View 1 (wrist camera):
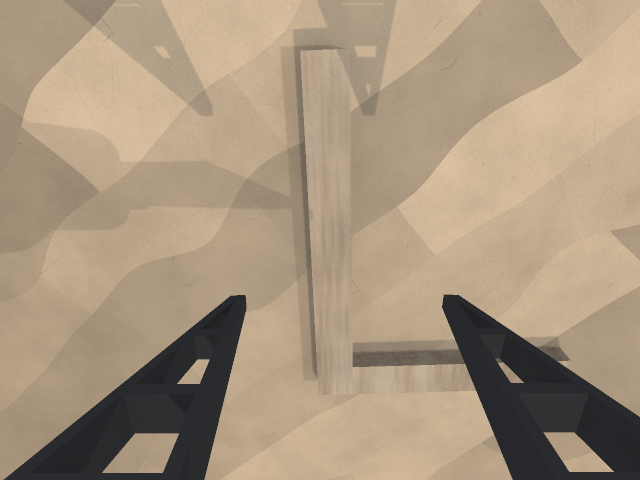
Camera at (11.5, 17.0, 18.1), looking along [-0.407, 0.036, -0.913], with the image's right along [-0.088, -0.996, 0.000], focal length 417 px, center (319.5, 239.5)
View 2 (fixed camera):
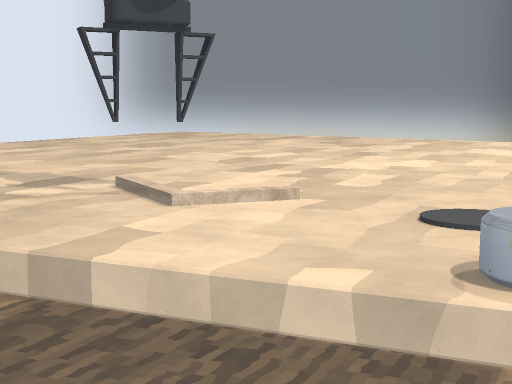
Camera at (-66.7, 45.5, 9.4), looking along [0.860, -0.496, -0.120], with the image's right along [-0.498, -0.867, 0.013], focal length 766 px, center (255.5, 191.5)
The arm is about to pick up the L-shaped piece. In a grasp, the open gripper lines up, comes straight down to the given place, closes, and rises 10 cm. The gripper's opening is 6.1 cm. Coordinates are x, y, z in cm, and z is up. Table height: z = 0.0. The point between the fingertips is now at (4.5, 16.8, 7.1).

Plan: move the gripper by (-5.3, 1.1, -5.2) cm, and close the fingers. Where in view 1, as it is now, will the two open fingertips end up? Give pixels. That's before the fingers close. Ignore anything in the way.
(258, 338) and (386, 337)

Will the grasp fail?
Yes.

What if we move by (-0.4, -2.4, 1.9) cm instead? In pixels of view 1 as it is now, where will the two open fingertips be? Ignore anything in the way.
(323, 346) and (550, 345)

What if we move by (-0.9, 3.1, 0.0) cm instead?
(154, 331) and (343, 331)

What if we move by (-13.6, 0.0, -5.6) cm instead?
(300, 451) and (408, 450)

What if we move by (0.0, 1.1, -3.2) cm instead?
(230, 258) and (390, 258)

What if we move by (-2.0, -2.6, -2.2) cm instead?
(333, 310) and (495, 310)

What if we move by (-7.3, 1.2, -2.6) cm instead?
(255, 412) and (394, 411)

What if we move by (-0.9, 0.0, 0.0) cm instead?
(250, 324) and (441, 324)

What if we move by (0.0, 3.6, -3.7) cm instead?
(170, 257) and (324, 257)
